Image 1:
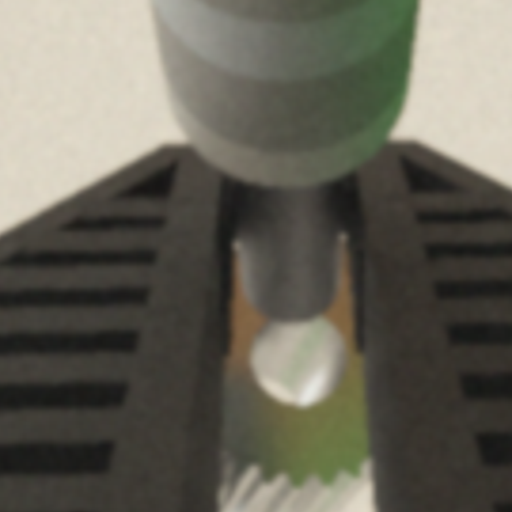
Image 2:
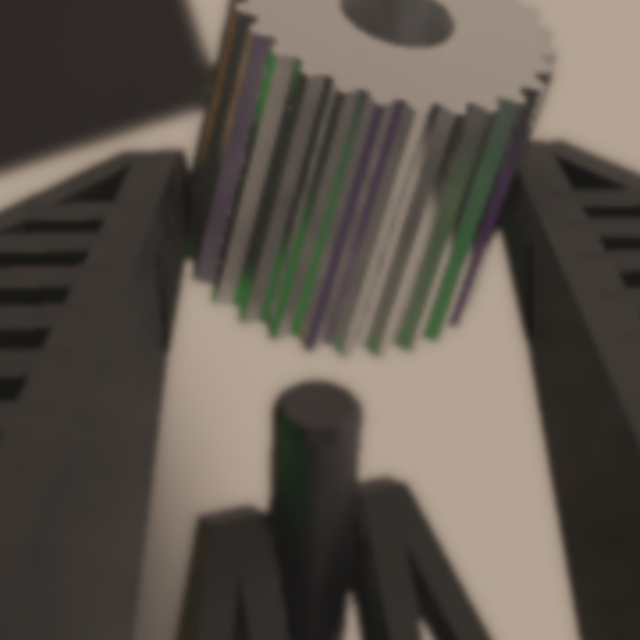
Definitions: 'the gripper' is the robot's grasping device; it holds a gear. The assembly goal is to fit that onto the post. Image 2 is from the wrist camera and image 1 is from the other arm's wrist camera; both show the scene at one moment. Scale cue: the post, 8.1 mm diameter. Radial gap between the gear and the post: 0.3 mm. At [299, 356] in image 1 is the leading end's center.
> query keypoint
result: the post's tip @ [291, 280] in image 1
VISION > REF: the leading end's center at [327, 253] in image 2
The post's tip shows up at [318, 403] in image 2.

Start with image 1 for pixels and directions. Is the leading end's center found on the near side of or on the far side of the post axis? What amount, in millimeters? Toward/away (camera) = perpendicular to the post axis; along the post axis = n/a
Near side, 1.7 mm
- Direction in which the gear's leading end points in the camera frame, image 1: [0.18, -0.34, -0.92]
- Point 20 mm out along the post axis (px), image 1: [293, 343]
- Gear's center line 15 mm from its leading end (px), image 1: [272, 400]
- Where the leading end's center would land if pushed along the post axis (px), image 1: [298, 300]
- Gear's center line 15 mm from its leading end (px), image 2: [372, 101]
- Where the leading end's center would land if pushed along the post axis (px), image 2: [318, 417]
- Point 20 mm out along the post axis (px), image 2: [328, 222]
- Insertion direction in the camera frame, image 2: [-0.07, 0.78, 0.62]

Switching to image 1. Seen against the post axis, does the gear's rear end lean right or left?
Left

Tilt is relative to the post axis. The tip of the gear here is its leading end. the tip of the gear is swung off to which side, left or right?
right

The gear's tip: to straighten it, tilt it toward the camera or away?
Toward, by 2°.

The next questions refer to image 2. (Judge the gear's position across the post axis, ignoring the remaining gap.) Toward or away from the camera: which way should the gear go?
Away from the camera

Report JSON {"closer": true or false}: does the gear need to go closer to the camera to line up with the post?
{"closer": false}
